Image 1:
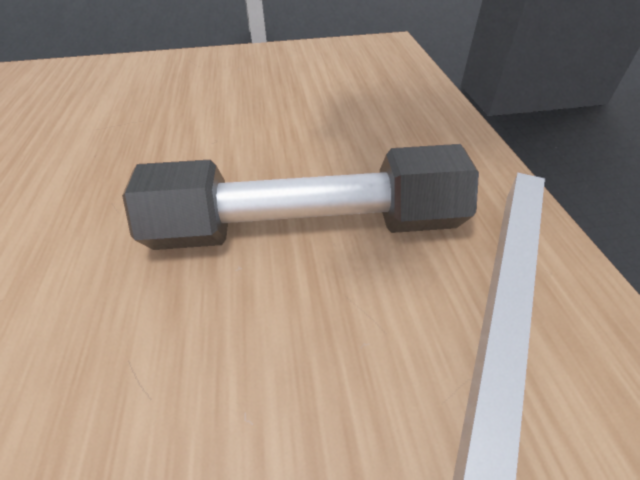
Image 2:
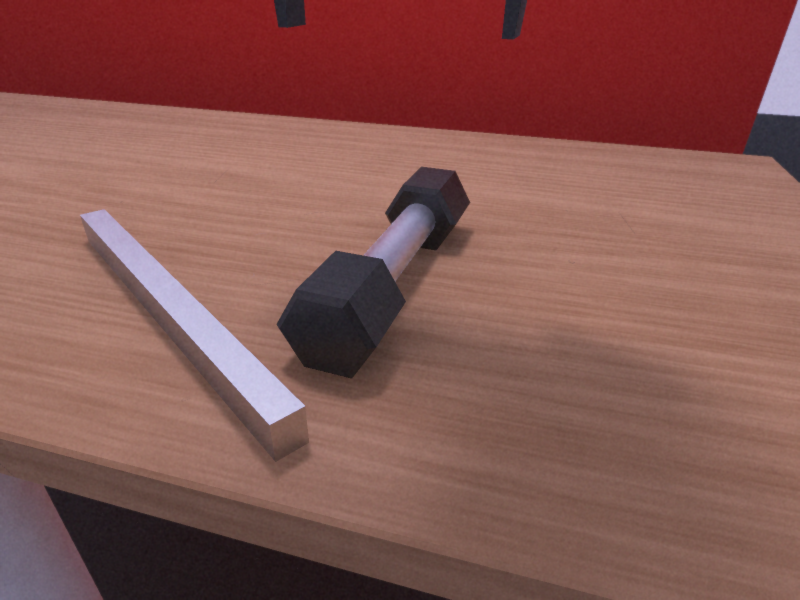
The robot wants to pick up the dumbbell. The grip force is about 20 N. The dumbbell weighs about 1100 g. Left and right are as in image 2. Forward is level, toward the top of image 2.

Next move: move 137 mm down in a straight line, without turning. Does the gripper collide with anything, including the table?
No.
